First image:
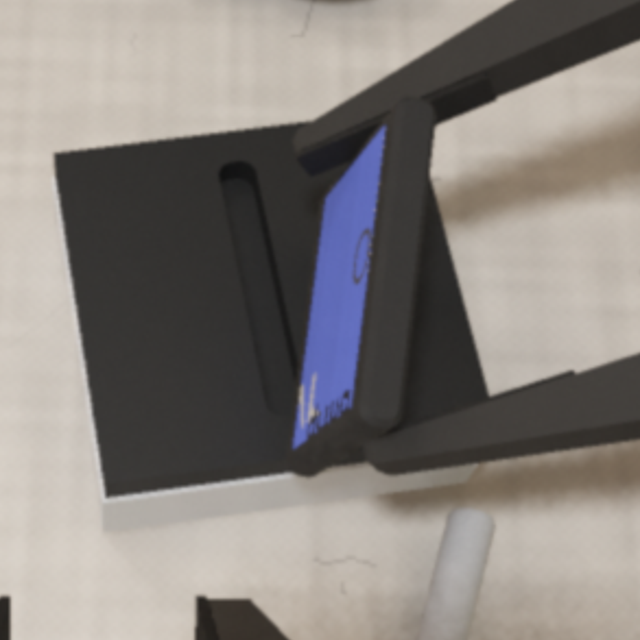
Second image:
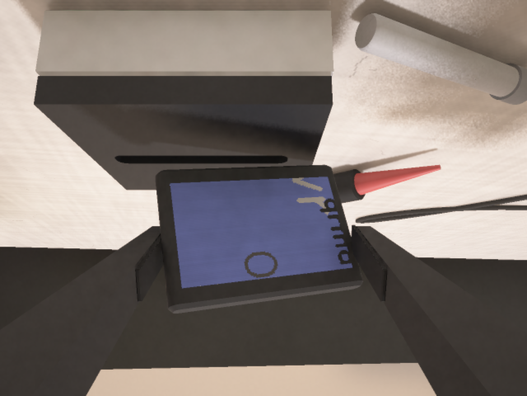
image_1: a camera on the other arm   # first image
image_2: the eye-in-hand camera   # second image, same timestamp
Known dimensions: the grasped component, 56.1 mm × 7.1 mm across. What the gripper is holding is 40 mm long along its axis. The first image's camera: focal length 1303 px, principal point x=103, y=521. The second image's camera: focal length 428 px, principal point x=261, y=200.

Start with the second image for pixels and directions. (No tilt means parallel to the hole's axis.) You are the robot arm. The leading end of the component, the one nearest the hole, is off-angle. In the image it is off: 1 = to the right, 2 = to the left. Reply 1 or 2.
2
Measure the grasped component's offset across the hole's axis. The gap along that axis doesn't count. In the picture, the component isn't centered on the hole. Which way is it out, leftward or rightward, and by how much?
Rightward, 14.7 mm
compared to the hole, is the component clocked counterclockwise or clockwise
clockwise
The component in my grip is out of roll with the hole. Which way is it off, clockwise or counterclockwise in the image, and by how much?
Clockwise, by 16°.
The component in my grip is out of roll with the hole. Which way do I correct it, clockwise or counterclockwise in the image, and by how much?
Counterclockwise, by 16°.
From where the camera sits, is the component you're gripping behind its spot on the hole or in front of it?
In front
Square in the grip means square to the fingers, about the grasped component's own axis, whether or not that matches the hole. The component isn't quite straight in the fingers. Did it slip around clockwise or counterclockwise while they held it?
It slipped around clockwise, 16 degrees.
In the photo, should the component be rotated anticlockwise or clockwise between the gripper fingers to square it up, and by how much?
It should be rotated 16° anticlockwise between the fingers.
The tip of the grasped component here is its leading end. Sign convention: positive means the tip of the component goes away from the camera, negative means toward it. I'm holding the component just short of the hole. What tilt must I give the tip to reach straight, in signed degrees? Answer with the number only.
-9
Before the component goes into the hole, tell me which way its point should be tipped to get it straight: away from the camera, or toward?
Toward
